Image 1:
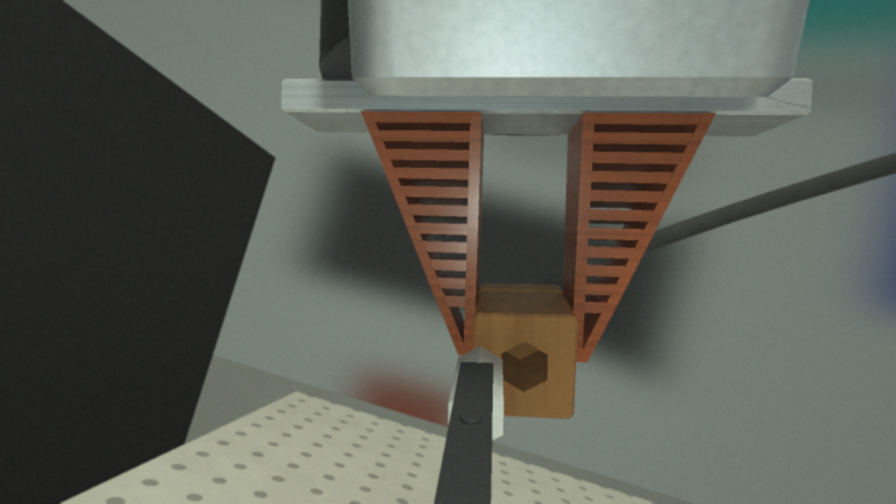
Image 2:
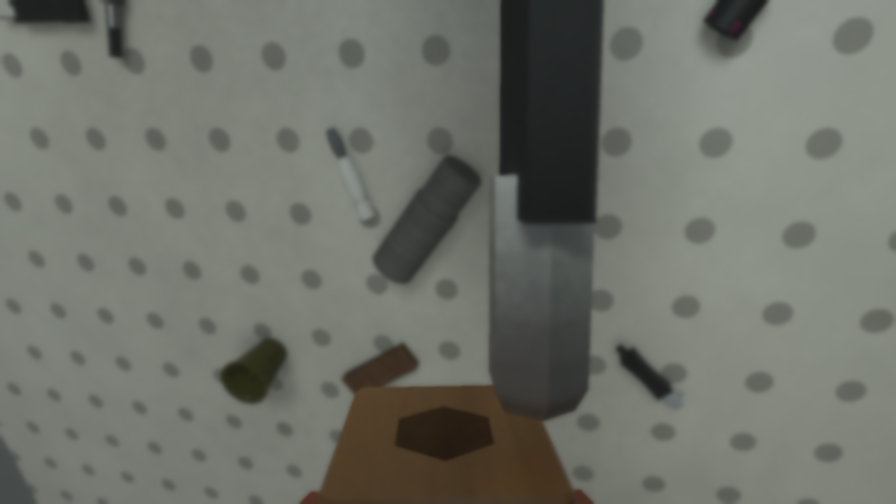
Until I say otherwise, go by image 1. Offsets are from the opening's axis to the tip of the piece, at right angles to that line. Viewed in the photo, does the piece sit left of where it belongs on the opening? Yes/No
Yes

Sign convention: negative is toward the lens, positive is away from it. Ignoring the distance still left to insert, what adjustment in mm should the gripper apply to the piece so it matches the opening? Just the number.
1

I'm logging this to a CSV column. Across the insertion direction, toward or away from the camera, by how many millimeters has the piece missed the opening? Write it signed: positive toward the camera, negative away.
1

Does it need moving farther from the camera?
Yes.
